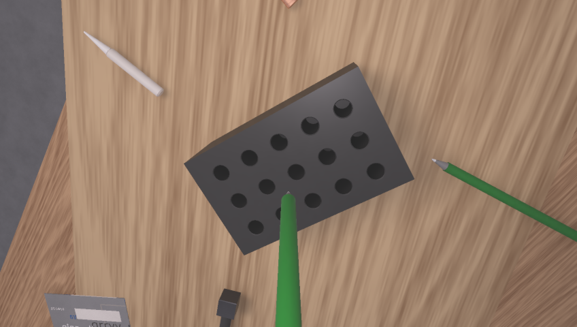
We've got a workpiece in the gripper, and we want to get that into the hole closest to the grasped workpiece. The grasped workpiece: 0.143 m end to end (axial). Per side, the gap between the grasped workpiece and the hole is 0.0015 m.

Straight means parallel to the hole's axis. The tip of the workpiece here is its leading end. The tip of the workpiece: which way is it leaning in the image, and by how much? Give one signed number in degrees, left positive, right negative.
6°
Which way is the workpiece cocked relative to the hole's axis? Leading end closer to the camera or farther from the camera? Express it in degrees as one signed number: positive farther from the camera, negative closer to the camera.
4
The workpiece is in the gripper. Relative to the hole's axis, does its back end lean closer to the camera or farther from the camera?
Closer
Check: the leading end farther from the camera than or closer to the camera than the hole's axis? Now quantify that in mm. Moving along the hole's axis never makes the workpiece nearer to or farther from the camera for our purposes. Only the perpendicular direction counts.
0 mm
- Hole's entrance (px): [296, 172]
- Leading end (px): [288, 192]
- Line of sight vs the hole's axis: 21°
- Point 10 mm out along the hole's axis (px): [294, 178]
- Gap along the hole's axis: 31 mm
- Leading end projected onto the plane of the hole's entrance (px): [294, 172]
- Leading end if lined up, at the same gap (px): [290, 192]
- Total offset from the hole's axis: 1 mm
